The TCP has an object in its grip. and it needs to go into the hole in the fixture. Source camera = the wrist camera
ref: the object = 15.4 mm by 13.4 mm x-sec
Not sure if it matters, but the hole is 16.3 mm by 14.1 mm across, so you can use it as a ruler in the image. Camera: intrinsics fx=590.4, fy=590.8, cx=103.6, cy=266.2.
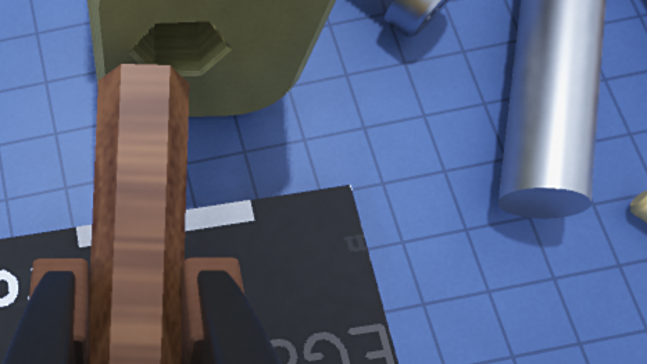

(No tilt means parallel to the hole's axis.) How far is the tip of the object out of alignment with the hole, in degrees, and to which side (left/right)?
3.4 degrees, right
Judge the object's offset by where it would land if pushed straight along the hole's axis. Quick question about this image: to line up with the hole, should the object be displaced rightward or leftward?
It should be displaced rightward.
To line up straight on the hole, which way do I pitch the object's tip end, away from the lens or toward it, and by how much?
Away from the lens, 8.5°
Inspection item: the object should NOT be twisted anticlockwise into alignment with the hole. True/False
False
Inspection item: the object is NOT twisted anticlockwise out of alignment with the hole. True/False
True
